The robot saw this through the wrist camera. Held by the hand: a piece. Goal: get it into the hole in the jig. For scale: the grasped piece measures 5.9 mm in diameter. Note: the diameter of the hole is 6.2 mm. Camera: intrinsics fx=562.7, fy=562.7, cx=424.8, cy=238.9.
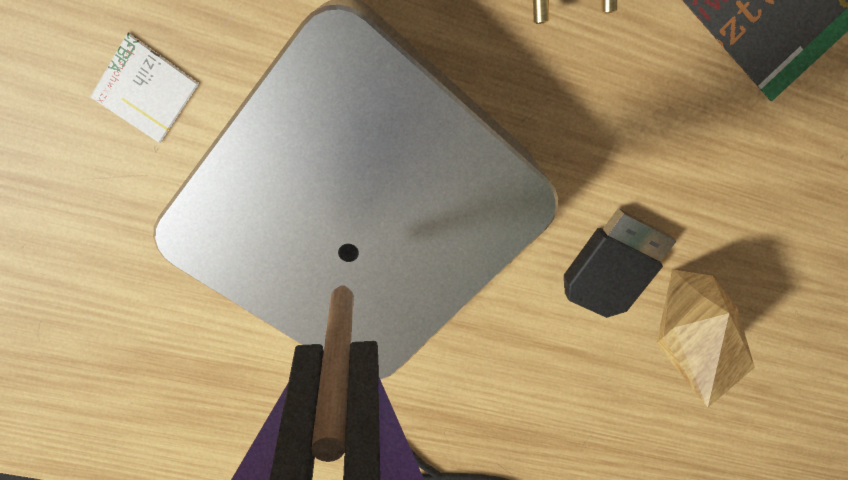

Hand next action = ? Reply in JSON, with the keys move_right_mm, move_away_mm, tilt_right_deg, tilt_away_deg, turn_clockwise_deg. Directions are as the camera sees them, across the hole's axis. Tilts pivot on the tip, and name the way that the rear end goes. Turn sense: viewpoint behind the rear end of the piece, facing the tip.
{"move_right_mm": 0.1, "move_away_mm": 0.0, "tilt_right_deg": -2, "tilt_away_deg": 1, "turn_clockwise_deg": 0}
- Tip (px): (342, 289)
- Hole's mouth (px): (348, 252)
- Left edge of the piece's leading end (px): (337, 289)
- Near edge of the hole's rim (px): (349, 243)
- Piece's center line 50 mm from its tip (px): (329, 430)
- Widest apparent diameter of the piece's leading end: 11 px
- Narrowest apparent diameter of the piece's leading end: 9 px
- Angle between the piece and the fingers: 0.3°
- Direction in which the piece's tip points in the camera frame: [-0.08, -0.44, 0.89]

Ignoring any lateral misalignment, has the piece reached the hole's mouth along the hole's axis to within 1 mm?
No
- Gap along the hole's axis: 20.7 mm
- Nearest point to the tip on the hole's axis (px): (343, 289)
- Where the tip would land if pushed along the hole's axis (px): (348, 252)
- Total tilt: 1.7°
